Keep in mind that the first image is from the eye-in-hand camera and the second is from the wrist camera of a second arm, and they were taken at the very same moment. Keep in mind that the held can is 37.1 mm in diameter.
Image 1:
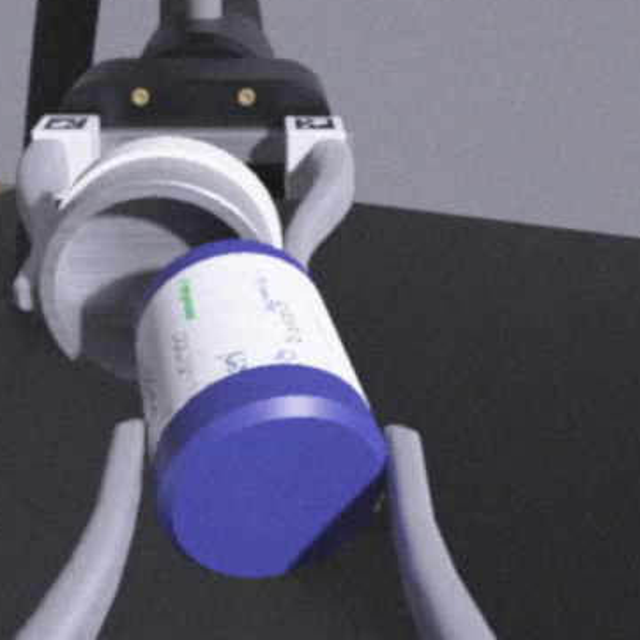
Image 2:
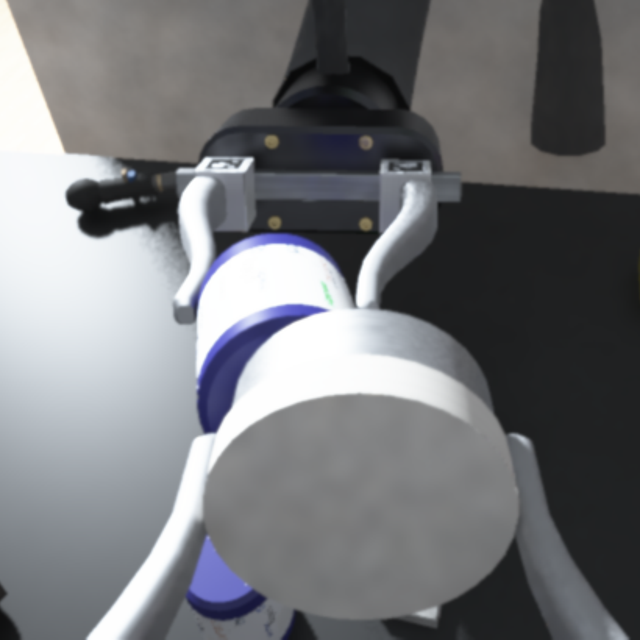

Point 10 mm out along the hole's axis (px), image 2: (363, 378)
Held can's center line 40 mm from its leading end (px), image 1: (268, 463)
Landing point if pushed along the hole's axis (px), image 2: (289, 421)
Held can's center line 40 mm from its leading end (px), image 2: (275, 311)
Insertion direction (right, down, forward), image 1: [0.00, -0.28, 0.96]
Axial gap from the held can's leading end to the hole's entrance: 4.9 mm
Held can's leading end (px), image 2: (292, 403)
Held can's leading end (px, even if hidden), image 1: (225, 312)
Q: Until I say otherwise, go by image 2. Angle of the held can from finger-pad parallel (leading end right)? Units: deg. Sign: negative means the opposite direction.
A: 14
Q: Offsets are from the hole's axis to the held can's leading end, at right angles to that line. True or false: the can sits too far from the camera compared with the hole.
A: True
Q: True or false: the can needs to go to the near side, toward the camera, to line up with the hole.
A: True
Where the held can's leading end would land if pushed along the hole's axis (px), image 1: (226, 301)
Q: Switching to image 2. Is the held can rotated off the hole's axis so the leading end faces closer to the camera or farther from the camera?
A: Closer
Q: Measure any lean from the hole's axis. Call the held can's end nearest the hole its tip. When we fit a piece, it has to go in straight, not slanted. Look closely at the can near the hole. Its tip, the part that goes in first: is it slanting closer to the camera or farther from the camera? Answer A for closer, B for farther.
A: A
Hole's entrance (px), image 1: (157, 292)
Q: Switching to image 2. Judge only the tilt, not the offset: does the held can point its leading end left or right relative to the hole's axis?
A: Right
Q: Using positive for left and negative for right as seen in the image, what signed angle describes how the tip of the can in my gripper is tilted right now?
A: -11°
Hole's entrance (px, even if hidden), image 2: (362, 413)
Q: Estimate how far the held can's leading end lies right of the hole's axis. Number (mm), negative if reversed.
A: -14.0
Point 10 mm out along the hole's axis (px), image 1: (152, 317)
